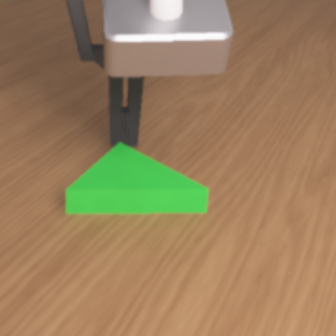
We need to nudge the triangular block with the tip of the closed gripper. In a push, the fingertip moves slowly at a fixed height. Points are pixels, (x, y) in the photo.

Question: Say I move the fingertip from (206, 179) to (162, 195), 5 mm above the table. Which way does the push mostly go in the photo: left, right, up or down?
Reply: left

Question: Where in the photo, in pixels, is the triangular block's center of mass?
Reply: (130, 183)

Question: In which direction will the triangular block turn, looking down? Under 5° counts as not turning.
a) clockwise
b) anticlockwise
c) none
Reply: a
